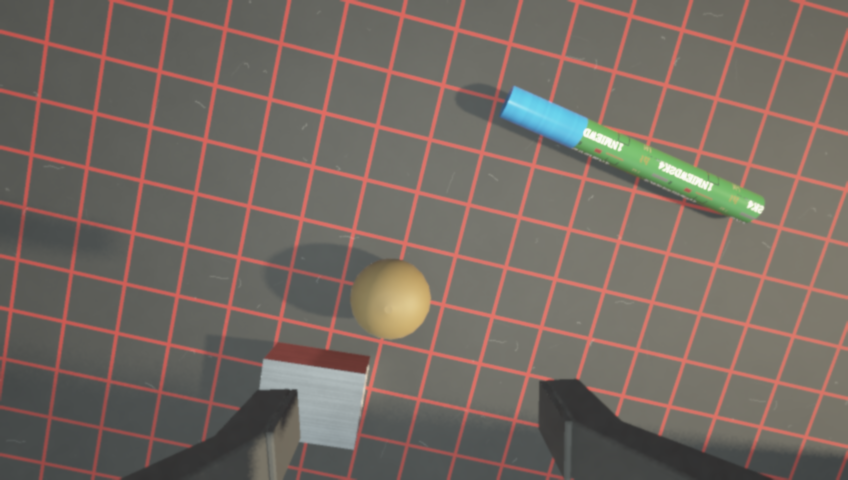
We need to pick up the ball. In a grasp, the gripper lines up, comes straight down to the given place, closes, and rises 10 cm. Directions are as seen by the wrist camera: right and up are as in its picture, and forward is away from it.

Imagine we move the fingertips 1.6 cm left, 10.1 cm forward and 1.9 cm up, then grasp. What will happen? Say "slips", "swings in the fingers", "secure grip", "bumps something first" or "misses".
secure grip

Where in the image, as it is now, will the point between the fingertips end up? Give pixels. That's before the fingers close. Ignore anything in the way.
(390, 293)

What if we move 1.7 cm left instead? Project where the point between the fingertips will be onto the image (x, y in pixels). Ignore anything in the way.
(357, 408)

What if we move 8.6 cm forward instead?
(421, 338)
